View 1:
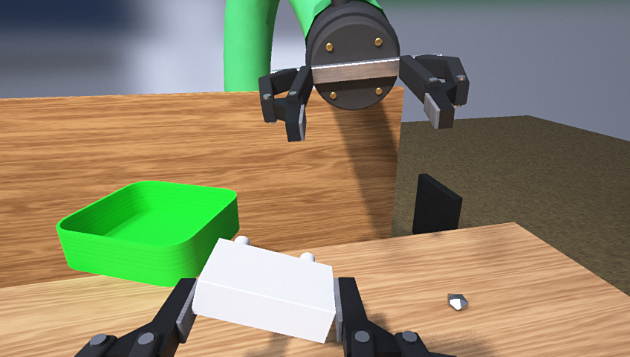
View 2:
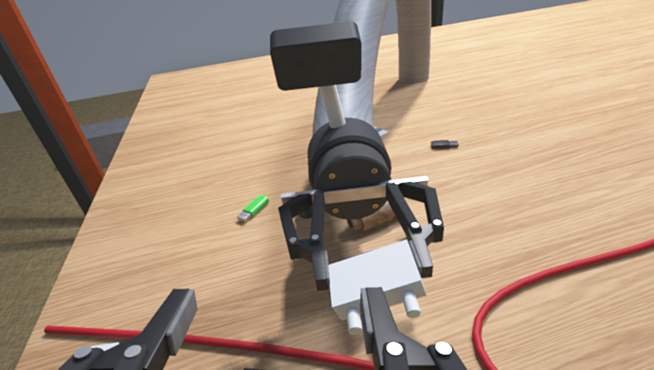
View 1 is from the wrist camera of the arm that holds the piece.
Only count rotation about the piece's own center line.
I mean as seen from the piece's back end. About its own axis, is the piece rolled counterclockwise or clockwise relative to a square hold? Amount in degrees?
17 degrees clockwise
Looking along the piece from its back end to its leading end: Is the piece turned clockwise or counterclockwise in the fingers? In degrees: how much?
17 degrees clockwise
